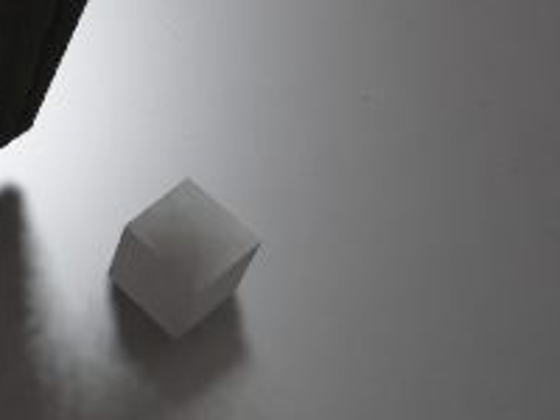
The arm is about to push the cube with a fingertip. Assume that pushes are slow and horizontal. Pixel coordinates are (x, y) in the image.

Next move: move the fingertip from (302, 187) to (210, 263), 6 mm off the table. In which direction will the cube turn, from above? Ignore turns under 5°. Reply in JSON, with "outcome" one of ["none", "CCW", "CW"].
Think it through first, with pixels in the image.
In the image, it goes mostly left.
The center of mass is at (182, 258). Projected to the push's height, it's at (178, 267).
The push's line passes below the center of mass.
Pushing left, below the center of mass, turns it clockwise.
Answer: {"outcome": "CW"}
